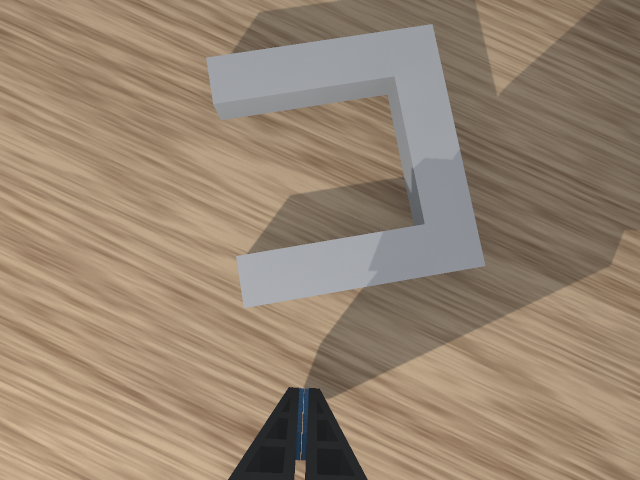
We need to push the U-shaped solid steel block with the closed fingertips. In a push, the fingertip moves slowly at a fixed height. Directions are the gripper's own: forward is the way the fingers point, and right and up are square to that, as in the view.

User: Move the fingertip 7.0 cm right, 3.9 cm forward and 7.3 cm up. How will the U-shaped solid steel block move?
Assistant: It slides, and turns counterclockwise by about 25° (seen from above).

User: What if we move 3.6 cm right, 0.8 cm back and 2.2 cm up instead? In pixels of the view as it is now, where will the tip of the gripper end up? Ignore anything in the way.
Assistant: [416, 369]

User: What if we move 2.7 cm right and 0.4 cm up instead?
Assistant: [381, 396]

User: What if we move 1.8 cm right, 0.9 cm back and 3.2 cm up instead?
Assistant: [364, 339]
